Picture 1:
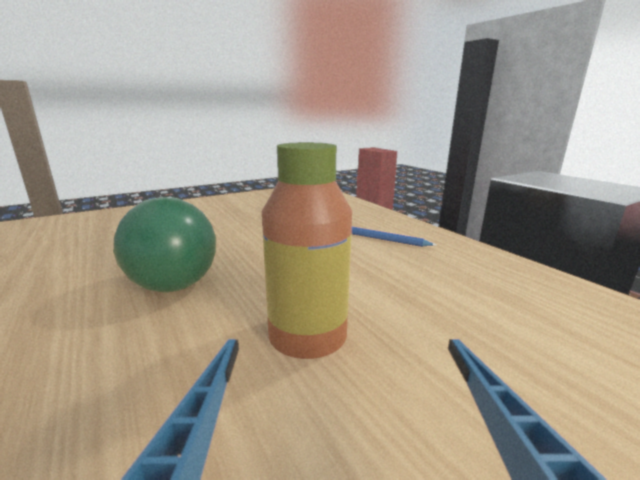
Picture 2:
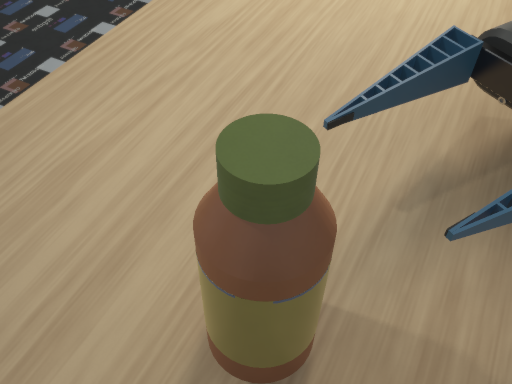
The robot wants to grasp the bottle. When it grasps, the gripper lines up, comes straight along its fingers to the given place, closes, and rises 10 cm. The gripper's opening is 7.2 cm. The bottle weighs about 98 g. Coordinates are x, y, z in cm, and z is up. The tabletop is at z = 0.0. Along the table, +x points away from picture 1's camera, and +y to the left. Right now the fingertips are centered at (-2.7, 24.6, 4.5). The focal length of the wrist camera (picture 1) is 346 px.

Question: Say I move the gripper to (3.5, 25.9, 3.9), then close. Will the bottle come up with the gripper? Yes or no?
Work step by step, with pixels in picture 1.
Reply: Open fingertips: (239, 277) and (378, 277)
Their height above the table: 3.9 cm
Way in: clear.
The fingers overlap it by 1.7 cm from their tips.
Width at the pads: 4.2 cm
Once gripped, the pads press on it about 15° from head-on.
Weight: about 98 g
Center of mass: (307, 260)
The pads can hold that.
Answer: Yes
